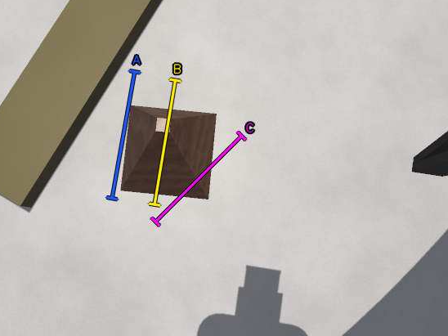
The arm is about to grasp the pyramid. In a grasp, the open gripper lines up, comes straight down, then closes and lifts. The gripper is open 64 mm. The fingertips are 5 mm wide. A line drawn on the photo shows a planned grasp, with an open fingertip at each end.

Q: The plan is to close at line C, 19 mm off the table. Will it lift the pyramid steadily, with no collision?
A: No.
